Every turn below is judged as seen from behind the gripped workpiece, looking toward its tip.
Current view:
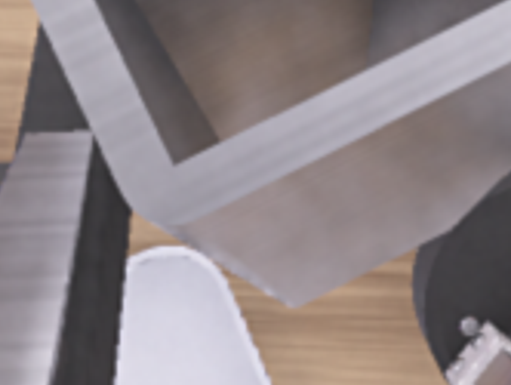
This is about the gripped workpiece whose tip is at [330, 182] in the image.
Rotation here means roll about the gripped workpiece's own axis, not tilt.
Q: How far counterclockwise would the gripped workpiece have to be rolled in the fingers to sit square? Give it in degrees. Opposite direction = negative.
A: -24.2
